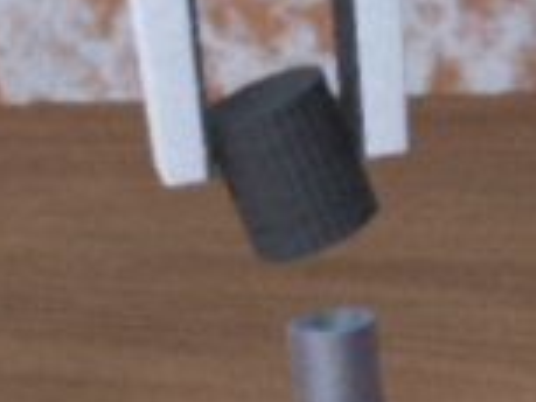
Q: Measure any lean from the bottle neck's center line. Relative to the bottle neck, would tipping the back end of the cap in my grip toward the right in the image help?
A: Yes
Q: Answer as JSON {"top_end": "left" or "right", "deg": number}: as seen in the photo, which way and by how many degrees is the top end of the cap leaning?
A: {"top_end": "left", "deg": 16}
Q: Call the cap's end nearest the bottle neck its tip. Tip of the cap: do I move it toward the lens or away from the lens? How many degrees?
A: Toward the lens, 7°
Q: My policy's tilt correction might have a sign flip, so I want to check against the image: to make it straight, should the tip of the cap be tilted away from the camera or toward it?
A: The tip should be tilted toward the camera.
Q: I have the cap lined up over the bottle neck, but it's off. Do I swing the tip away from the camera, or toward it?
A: Toward the camera.
